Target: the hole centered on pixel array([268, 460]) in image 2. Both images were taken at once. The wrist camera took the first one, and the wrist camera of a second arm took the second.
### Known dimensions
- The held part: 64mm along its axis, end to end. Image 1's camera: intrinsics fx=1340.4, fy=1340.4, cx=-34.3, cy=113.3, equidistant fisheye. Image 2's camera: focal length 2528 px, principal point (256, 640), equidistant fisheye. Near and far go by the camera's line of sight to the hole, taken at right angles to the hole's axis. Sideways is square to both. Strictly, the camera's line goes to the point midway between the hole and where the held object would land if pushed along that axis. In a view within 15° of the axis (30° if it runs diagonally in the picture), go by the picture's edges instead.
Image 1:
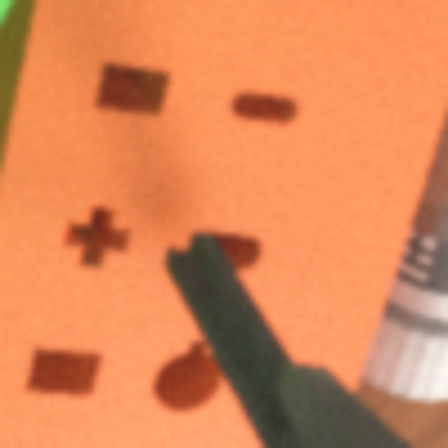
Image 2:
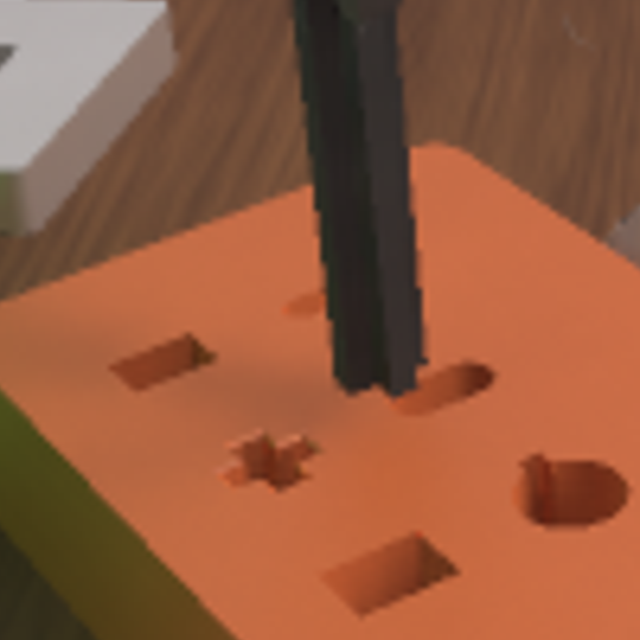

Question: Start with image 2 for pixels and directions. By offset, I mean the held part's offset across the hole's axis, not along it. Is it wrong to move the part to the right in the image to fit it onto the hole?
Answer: Yes
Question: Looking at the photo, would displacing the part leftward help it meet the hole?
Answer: Yes
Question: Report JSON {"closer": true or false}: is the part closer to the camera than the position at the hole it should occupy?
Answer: {"closer": false}
